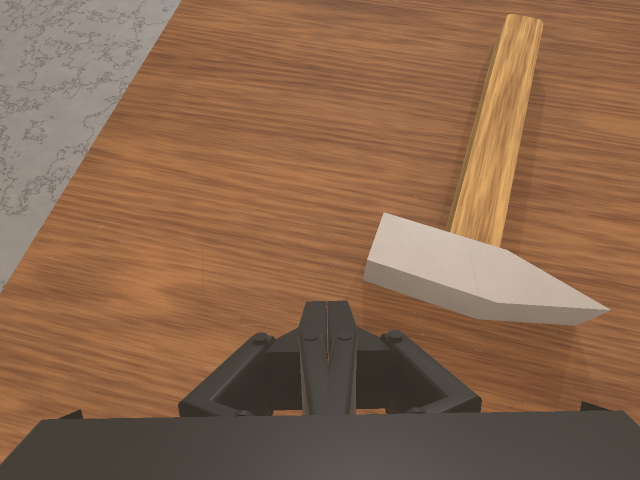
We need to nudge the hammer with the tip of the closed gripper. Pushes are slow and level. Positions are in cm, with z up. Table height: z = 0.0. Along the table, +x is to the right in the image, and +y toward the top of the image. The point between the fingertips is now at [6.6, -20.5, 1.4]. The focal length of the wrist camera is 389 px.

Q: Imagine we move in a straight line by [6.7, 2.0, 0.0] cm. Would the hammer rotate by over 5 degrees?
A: Yes.
